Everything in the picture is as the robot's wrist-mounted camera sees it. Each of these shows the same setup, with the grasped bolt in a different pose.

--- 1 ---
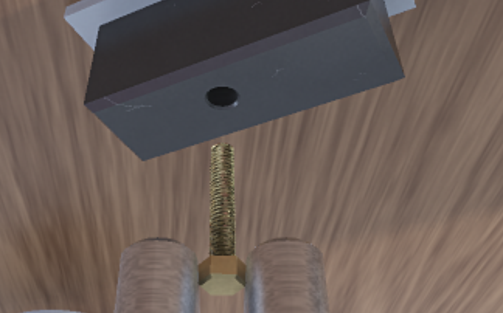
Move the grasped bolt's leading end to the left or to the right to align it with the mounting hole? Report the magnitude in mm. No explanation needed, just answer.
0 mm

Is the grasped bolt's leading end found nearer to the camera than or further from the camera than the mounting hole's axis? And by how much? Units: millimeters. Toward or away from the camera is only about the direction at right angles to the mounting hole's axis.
0 mm

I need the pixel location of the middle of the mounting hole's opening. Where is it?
(222, 98)

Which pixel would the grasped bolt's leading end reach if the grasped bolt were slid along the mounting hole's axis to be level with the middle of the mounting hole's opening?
(222, 98)

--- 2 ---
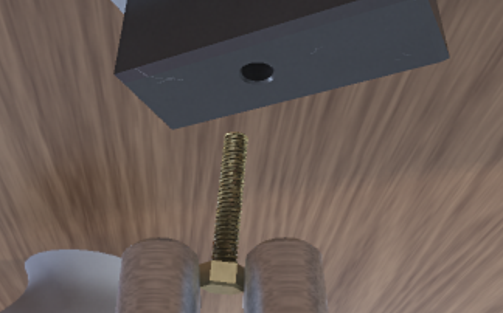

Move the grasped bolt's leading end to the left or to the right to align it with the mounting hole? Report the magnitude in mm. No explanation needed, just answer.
3 mm right

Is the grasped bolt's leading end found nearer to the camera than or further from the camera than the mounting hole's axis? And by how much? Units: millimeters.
0 mm

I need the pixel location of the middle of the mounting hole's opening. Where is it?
(257, 73)

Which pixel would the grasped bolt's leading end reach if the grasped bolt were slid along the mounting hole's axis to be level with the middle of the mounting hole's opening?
(238, 73)

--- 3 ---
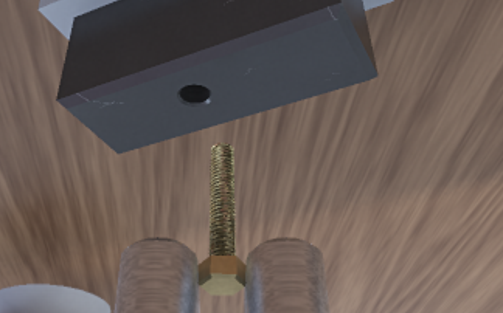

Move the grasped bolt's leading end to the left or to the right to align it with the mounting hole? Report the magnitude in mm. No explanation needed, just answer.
5 mm left

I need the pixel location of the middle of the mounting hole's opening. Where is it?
(194, 96)

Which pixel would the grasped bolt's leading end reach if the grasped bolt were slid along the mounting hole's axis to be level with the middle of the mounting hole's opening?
(222, 96)

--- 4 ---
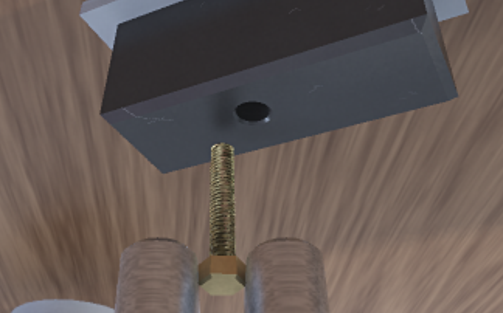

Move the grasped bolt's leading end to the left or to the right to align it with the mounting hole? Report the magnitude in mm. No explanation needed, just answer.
5 mm right

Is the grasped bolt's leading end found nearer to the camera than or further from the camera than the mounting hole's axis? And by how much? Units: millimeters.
7 mm further

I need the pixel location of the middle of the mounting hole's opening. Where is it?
(252, 113)

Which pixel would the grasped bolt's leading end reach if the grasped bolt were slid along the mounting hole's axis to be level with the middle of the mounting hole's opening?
(222, 136)

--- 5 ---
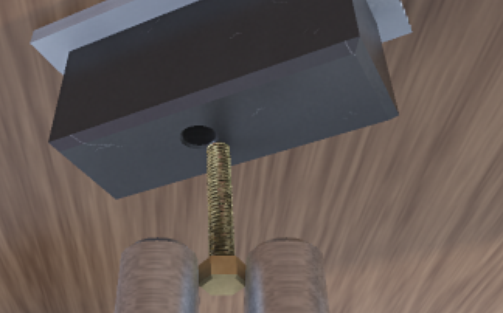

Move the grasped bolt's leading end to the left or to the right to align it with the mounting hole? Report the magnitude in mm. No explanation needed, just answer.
3 mm left

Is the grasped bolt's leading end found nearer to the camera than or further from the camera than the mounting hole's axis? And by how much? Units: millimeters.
3 mm further

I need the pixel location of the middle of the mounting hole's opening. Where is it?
(198, 137)

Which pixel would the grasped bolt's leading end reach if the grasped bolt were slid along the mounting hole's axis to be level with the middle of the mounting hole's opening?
(218, 147)

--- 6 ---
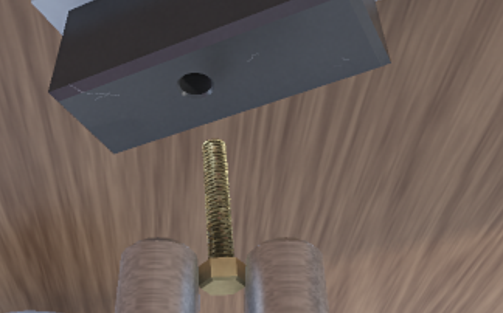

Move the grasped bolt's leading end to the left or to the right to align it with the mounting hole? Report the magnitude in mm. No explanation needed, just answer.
3 mm left

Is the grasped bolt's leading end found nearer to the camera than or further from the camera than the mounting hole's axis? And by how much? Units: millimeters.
6 mm further

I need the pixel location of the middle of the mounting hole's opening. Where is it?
(195, 85)

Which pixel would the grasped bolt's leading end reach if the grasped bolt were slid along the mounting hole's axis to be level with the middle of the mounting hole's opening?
(214, 107)

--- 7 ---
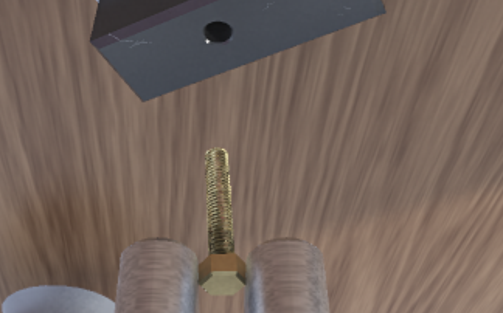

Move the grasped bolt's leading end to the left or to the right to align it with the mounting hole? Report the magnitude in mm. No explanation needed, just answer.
0 mm

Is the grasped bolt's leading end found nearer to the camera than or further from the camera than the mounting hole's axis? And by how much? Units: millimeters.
4 mm further

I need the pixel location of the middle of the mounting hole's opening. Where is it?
(218, 33)

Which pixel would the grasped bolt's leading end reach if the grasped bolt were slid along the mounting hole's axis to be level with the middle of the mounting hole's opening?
(217, 49)

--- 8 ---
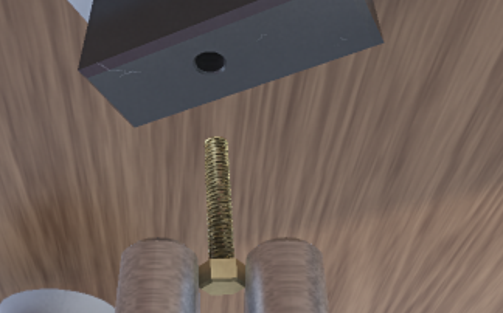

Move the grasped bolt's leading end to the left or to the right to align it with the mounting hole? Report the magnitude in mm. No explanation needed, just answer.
1 mm left

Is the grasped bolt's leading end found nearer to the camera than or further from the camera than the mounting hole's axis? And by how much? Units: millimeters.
2 mm nearer

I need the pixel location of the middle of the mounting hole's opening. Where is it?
(209, 63)

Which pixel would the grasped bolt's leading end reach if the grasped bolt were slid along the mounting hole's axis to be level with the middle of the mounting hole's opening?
(216, 56)
